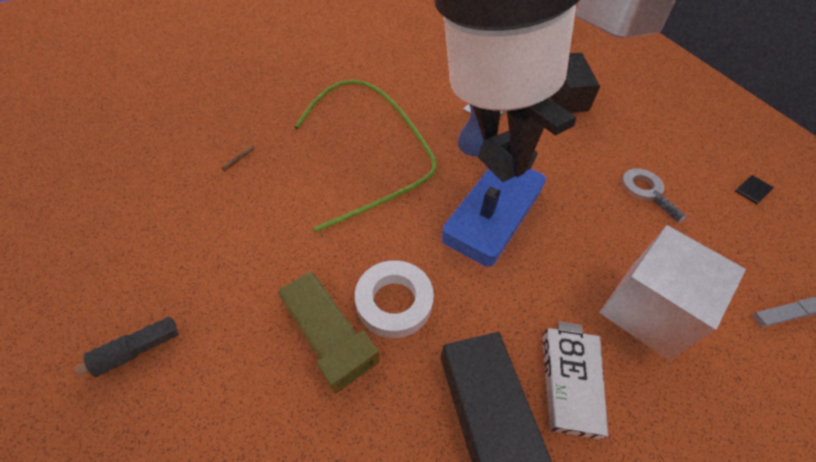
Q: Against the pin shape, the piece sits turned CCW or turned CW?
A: CW
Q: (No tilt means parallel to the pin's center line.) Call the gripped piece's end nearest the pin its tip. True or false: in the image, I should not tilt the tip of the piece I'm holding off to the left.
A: True
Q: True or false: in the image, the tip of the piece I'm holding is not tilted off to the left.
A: False
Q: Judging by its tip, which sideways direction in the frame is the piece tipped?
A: Left
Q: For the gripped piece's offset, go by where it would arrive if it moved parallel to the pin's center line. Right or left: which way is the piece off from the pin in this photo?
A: It's off to the right.
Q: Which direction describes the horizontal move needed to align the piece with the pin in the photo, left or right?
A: Left
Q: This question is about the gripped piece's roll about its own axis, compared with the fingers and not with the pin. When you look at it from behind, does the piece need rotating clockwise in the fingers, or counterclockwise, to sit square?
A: clockwise
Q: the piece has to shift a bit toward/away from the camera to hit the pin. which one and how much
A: toward, 4.5 mm
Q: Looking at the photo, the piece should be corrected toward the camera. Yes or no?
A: Yes
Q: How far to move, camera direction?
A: 4.5 mm toward the camera.
